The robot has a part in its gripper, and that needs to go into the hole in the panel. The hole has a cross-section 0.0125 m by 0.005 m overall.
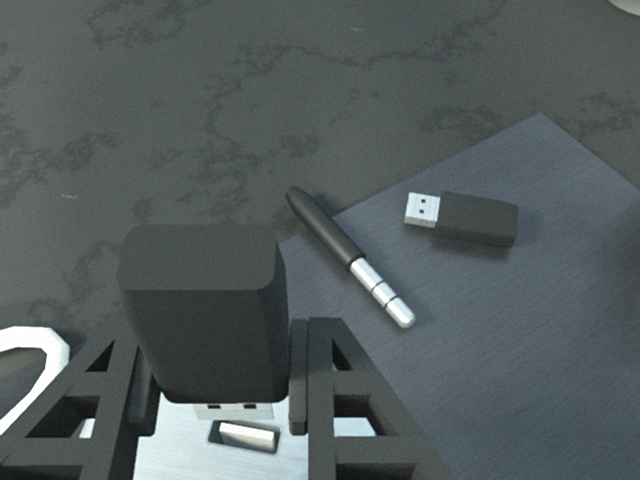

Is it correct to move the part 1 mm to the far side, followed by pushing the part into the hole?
No. Turn the part 11° clockwise, as seen from its back end. Then make that move, and push it straight in.

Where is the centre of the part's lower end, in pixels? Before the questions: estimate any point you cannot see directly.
(236, 406)

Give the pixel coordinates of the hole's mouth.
(244, 434)

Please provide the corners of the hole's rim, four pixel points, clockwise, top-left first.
(214, 415), (282, 427), (276, 455), (206, 442)

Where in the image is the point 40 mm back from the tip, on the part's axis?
(199, 261)

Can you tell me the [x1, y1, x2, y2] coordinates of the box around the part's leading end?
[197, 392, 275, 420]

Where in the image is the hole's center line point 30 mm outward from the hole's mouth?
(225, 360)

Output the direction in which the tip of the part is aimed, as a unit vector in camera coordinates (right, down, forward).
[-0.01, 0.60, 0.80]

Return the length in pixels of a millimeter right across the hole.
5.7

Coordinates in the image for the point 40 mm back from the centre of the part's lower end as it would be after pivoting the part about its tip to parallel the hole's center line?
(199, 261)

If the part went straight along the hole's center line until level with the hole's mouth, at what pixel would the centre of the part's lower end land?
(245, 439)

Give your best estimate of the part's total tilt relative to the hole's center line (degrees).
0°
